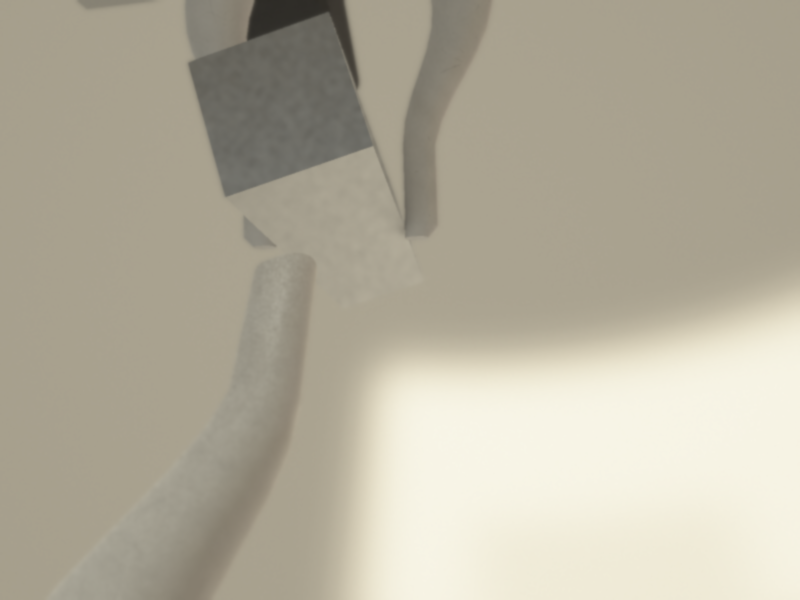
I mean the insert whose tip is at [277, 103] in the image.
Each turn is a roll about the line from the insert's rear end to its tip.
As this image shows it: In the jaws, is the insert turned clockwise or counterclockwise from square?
Counterclockwise

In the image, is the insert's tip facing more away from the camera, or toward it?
Toward

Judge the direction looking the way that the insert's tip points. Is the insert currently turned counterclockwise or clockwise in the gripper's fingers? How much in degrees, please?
Clockwise, 17°

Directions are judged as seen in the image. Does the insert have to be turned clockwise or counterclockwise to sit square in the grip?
Clockwise

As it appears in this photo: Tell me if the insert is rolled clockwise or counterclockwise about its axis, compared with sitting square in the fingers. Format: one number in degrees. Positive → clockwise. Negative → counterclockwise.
-17
